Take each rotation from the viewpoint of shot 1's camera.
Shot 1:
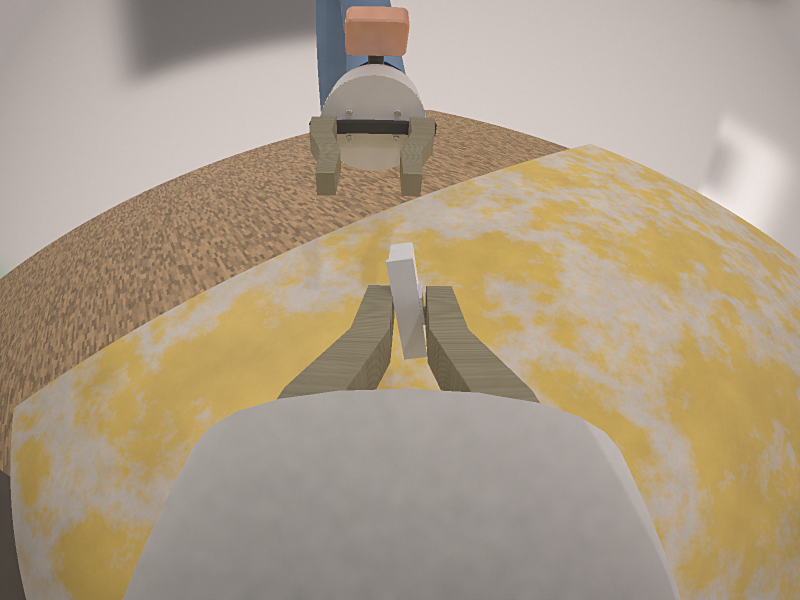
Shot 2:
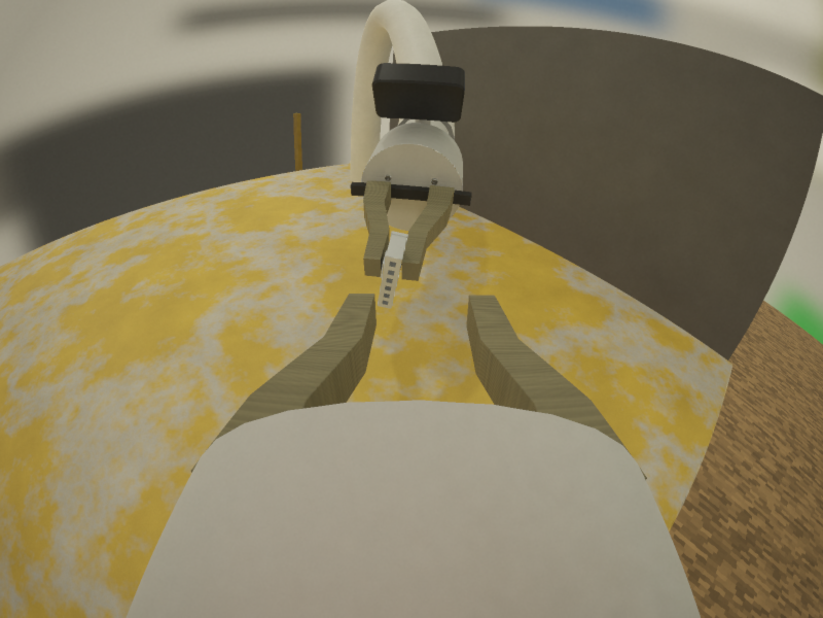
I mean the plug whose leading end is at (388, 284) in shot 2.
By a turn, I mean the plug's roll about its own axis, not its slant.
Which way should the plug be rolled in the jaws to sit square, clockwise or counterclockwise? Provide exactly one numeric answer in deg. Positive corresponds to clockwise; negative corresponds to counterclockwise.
+9

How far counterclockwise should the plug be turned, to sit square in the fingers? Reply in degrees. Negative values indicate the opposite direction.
-9
